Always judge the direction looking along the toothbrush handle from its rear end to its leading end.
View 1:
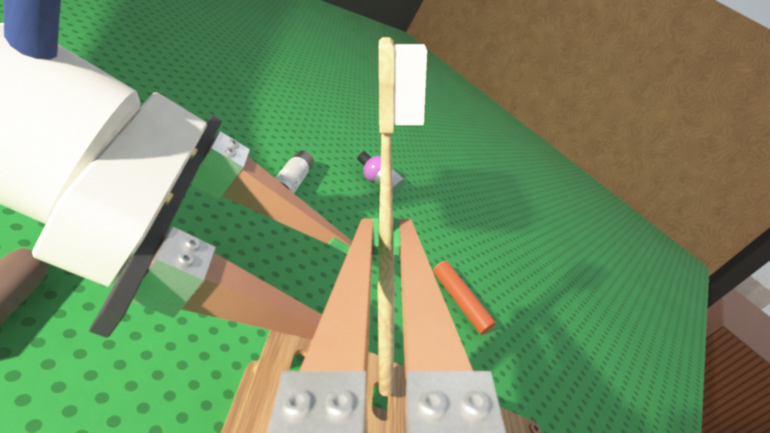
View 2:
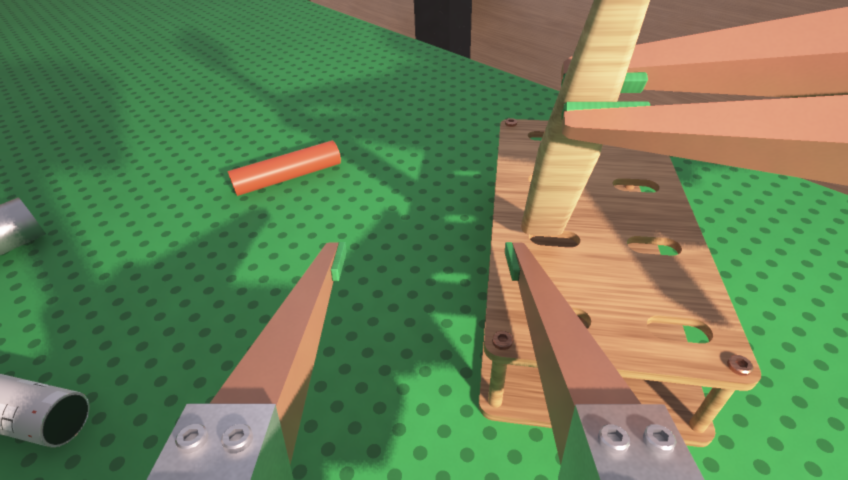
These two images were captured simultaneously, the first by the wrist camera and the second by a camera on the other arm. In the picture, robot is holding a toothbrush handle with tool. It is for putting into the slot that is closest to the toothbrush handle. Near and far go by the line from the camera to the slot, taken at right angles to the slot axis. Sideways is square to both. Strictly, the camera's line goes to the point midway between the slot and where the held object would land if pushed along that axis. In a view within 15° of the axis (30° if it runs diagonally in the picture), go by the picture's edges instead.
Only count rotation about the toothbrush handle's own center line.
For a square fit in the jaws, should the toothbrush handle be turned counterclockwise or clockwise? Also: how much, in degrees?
0°
